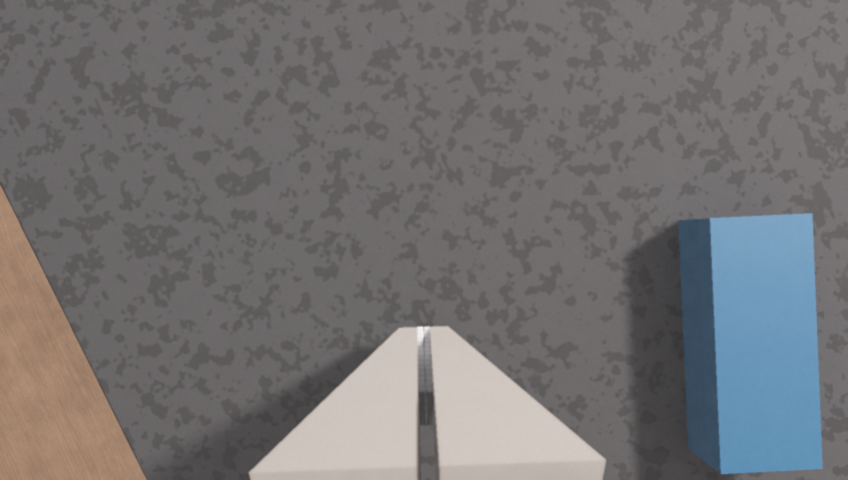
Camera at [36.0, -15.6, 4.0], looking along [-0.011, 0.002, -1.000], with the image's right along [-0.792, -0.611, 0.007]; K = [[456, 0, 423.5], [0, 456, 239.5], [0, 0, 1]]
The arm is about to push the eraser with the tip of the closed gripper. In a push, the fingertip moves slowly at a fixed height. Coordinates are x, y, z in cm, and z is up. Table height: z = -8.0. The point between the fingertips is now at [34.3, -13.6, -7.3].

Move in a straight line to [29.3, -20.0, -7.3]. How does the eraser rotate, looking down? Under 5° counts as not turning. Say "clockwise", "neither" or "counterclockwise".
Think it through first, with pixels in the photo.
The push goes from [424, 342] to [740, 259].
In the photo, it goes mostly right.
The center of mass is at [746, 337].
The push's line passes above the center of mass.
Pushing right, above the center of mass, turns it clockwise.
Answer: clockwise

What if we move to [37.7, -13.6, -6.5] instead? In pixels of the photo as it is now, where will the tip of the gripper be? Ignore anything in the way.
[305, 259]

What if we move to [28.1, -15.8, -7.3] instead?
[674, 423]
